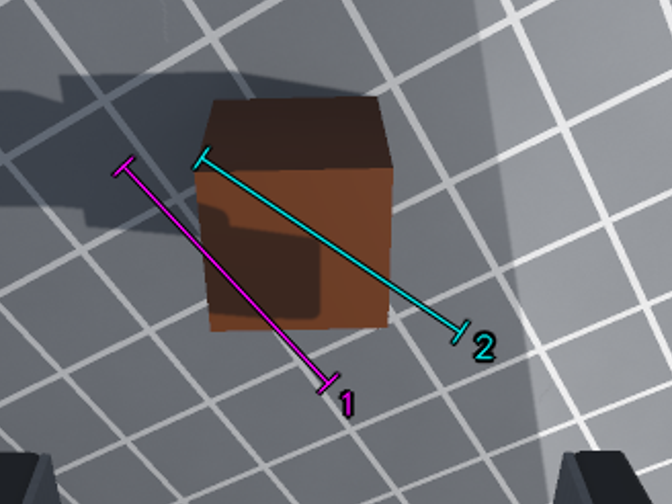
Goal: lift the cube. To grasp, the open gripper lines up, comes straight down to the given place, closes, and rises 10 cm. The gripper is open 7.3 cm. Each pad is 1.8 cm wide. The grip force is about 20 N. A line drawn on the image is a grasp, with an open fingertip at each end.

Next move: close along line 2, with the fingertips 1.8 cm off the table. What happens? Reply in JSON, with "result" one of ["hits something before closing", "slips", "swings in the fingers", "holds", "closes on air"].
{"result": "hits something before closing"}
